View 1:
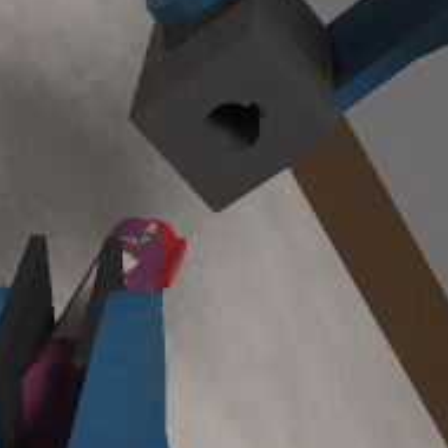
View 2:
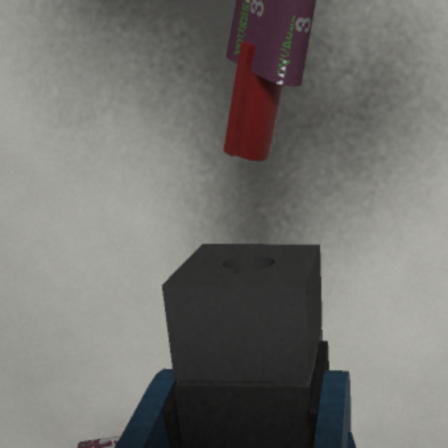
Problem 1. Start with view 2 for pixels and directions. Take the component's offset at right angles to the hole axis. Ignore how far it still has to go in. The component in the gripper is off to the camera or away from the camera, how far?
Away from the camera, 12 mm.
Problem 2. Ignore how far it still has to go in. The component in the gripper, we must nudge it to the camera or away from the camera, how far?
To the camera, 12 mm.
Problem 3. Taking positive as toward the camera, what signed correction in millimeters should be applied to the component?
+12 mm
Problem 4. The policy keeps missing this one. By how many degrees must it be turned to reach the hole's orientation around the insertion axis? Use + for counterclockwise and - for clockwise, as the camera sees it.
38°
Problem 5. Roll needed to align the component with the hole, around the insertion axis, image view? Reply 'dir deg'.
ccw 38
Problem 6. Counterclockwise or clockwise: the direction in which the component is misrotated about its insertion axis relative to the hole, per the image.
clockwise
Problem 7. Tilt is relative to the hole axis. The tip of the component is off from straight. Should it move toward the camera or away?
toward
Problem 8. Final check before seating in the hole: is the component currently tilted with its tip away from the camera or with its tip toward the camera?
It is tilted with its tip 12° away from the camera.
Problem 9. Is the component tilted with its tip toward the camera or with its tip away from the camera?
It's tilted 12° with its tip away from the camera.
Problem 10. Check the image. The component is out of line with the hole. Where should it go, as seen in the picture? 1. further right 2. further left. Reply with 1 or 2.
2
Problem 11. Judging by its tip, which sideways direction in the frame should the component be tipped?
Right
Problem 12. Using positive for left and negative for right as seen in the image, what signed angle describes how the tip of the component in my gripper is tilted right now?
13°
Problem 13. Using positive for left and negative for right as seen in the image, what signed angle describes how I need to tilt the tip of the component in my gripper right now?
-13°
